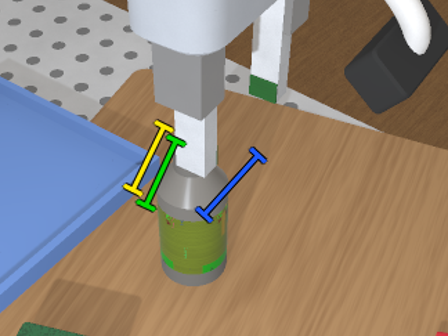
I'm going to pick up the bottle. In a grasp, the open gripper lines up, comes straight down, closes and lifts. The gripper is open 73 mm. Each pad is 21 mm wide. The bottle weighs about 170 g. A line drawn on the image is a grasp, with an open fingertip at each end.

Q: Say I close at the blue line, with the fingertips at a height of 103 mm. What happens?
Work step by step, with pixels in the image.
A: Open fingertips: [204, 214] and [258, 155]
Way in: clear.
Between the pads: nothing. They close 6 mm to the side of it.
Answer: The fingers miss it, and close on air.
